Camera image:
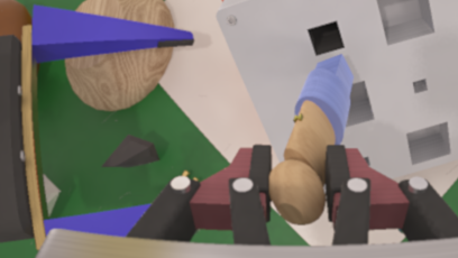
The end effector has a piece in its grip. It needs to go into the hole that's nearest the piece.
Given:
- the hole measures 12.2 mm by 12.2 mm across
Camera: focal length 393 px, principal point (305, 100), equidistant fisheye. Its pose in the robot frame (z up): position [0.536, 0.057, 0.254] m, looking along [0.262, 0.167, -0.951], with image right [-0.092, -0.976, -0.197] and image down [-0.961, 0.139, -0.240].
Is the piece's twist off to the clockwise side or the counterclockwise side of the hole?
counterclockwise
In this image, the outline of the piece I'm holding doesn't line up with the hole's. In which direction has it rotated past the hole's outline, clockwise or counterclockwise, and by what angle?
Counterclockwise, 11°.
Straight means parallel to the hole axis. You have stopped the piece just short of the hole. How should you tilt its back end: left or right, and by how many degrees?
Right, 14°
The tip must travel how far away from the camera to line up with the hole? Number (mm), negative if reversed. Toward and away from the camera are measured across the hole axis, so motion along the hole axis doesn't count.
-10.1
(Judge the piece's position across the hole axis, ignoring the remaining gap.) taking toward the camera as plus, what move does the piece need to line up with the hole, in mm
+10.1 mm
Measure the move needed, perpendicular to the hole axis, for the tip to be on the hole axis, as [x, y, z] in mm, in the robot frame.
[6.9, 1.3, 7.4]
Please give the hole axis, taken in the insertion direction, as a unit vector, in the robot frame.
[0.72, 0.10, -0.69]
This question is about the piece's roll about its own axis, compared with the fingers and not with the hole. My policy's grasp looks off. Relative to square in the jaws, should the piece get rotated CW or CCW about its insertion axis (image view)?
CW
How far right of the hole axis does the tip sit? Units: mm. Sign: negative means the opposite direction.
1.2
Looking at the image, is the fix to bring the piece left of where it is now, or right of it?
The fix is to bring it left.
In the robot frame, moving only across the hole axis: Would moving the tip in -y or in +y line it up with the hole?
+y
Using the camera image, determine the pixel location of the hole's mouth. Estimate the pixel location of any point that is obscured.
(326, 38)
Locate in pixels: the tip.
(335, 69)
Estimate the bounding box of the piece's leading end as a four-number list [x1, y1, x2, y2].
[318, 53, 353, 83]
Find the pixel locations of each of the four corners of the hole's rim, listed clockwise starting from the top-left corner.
(307, 29), (336, 20), (344, 47), (315, 56)
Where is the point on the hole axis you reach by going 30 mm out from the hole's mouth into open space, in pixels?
(333, 72)
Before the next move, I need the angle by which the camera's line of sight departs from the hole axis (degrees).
22°
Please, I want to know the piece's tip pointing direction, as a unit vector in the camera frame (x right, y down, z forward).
[0.21, -0.53, 0.82]
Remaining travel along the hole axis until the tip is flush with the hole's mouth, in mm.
8.0 mm
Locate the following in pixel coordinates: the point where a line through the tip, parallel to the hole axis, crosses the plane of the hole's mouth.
(333, 60)
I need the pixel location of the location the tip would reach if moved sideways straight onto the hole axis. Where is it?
(327, 46)
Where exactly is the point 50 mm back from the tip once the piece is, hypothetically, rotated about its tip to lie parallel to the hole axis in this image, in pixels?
(352, 147)
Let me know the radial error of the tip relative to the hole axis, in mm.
10.2 mm
